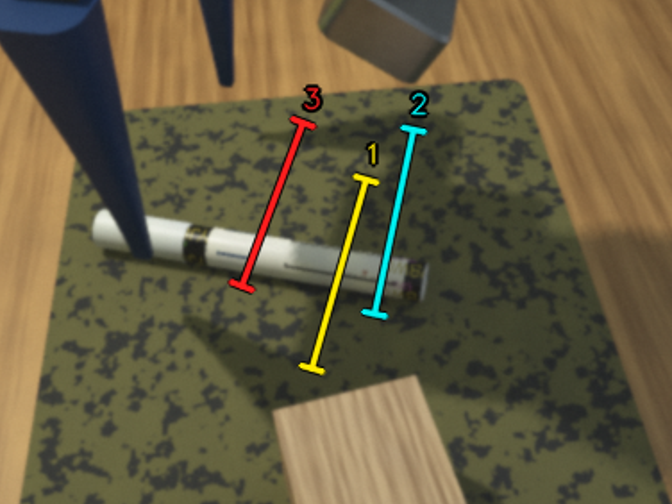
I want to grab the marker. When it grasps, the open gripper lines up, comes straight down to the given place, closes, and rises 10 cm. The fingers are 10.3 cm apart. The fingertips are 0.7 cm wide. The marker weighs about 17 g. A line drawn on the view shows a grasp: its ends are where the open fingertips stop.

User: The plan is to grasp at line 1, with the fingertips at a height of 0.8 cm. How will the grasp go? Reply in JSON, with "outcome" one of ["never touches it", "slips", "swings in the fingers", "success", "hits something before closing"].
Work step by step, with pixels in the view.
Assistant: Open fingertips: (311, 368) and (366, 179)
Way in: clear.
The fingers overlap it by 0.8 cm from their tips.
Width at the pads: 1.5 cm
Once gripped, the pads press on it head-on.
Weight: about 17 g
Center of mass: (256, 254), 3.6 cm horizontally from the middle of where it's gripped
The pads can hold that.
Answer: {"outcome": "success"}
